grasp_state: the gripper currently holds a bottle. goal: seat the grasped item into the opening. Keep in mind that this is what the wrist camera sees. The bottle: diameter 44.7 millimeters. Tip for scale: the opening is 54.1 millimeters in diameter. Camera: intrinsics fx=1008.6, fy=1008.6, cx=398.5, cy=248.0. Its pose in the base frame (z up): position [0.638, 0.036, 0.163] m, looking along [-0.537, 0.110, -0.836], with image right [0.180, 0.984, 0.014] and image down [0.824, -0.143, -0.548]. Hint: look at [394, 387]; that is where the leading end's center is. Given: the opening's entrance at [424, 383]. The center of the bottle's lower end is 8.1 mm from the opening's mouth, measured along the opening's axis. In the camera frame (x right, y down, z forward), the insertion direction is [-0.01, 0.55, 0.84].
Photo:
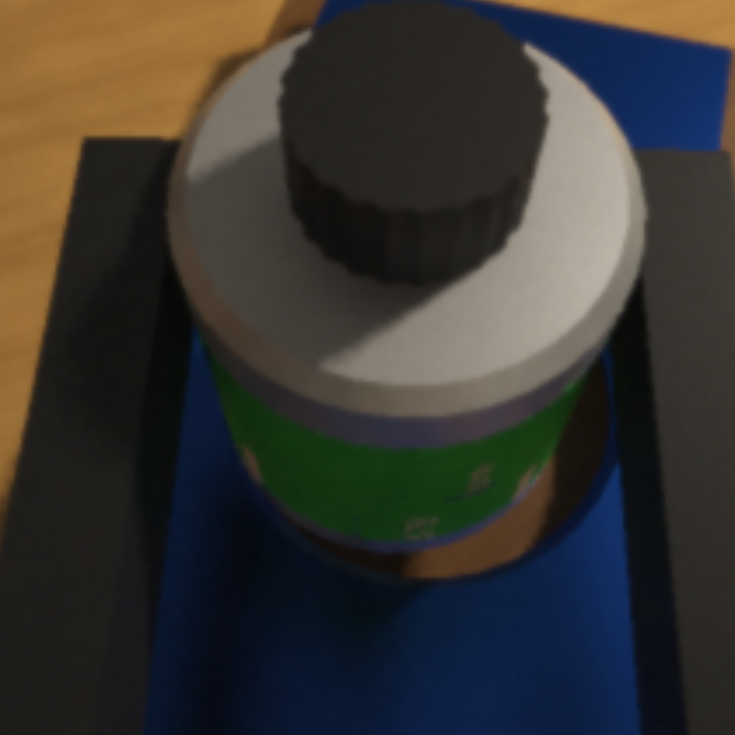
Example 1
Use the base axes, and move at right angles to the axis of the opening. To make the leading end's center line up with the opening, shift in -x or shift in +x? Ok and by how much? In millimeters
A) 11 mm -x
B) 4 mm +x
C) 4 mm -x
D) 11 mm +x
C
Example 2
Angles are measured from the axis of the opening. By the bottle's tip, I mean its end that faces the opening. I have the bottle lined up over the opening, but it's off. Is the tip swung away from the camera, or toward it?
Away from the camera.
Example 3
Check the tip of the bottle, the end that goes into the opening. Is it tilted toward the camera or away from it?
Away from it
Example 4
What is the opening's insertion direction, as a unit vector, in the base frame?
[0.00, 0.00, -1.00]
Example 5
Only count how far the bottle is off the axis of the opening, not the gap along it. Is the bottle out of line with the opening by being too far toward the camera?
Yes
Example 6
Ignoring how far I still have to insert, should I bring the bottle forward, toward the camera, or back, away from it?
I should bring it back.
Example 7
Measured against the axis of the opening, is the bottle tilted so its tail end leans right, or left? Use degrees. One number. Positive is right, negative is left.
1
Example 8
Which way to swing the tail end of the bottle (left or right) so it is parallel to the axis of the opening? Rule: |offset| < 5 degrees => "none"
none
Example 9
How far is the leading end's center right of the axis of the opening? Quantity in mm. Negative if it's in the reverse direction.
-4
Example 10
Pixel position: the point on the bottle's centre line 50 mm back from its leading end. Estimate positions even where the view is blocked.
[408, 176]
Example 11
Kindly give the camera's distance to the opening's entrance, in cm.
14.6 cm
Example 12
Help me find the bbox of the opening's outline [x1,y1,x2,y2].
[236, 229, 613, 572]
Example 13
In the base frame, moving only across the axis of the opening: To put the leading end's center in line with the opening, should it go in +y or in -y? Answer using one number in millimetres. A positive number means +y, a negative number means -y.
5
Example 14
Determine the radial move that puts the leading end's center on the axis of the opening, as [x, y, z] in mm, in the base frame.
[-3.6, 5.2, 0.0]
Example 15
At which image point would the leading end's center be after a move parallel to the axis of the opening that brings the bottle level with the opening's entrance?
[393, 412]
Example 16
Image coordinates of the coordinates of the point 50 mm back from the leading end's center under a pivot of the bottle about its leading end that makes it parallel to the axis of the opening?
[399, 154]
